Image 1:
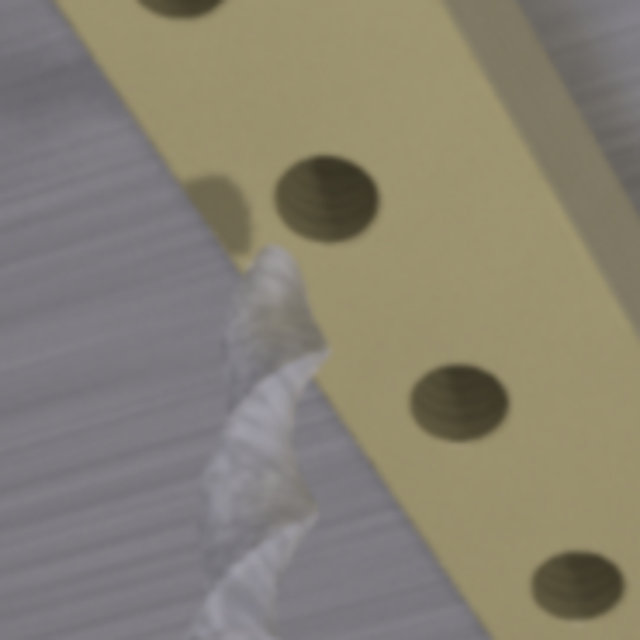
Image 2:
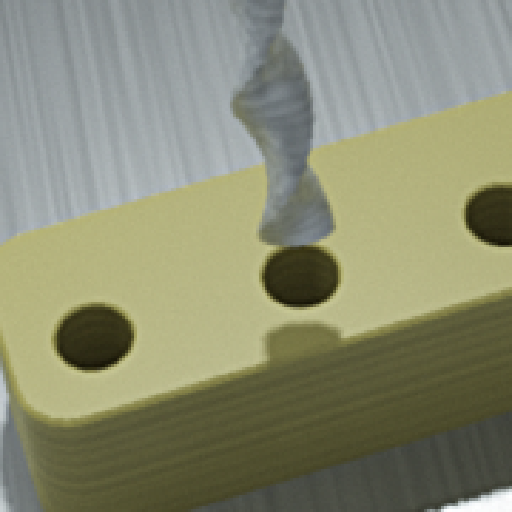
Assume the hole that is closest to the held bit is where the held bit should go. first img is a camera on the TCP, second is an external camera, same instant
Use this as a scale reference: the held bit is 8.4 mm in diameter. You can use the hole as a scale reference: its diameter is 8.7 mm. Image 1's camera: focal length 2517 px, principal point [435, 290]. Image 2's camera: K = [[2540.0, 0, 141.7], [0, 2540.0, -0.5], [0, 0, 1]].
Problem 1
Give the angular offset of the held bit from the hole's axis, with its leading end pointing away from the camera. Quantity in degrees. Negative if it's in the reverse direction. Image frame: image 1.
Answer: 4

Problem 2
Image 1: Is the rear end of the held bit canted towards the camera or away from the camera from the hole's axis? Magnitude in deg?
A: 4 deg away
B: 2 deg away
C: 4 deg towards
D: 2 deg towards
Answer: C

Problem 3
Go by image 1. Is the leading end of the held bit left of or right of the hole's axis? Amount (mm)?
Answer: 2.9 mm left

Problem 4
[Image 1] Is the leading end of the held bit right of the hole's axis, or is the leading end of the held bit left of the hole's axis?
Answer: left

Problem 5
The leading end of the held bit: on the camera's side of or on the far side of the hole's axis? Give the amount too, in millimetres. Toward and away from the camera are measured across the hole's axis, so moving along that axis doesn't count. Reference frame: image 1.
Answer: 0.8 mm to the far side

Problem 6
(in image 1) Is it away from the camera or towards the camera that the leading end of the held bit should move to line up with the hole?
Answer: towards
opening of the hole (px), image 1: [326, 202]
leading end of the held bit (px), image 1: [282, 288]
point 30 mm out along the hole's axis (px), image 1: [306, 428]
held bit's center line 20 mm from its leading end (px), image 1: [266, 431]
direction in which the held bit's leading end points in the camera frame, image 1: [0.00, -0.51, 0.86]
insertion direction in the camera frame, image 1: [0.01, -0.58, 0.82]
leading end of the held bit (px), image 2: [296, 231]
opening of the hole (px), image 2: [301, 274]
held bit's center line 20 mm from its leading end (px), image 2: [272, 109]
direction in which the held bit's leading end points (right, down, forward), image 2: [0.16, 0.68, 0.71]
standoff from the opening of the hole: 11.7 mm
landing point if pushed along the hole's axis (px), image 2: [301, 296]
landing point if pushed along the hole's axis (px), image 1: [290, 207]

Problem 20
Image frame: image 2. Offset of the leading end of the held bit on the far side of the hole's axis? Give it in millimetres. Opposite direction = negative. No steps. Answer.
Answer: -3.0

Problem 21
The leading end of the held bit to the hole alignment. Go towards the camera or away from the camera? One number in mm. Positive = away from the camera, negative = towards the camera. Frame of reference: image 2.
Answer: 3.0
